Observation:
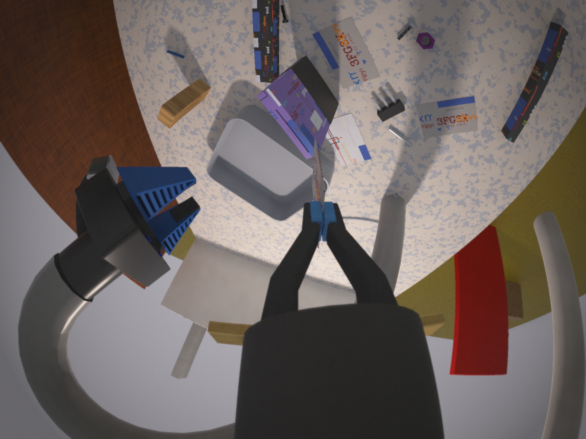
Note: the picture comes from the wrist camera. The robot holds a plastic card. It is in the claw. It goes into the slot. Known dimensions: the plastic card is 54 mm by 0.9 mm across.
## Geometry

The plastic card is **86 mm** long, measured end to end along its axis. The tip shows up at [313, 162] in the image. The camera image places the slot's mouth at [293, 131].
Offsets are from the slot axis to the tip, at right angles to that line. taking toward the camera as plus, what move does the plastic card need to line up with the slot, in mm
+17.7 mm

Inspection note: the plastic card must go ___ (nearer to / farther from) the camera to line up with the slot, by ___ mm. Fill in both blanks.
Nearer to, 17.7 mm

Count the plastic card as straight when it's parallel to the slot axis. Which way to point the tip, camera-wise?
Toward the camera.

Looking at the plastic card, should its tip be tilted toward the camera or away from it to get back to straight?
toward

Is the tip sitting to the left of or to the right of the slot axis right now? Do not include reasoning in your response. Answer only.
Right

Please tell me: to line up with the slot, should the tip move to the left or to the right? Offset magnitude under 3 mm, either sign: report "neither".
Left

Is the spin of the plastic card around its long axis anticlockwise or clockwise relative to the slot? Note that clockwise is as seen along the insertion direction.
Clockwise

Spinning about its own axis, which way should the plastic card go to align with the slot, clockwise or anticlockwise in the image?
It should go anticlockwise.

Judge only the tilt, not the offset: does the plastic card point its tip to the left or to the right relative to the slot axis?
Left
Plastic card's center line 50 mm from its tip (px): [317, 192]
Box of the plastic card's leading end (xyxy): [312, 138, 315, 184]
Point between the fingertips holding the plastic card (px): [320, 211]
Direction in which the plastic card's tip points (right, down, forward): [0.01, -0.67, 0.74]
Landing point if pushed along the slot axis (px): [315, 157]
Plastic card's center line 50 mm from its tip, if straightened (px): [299, 199]
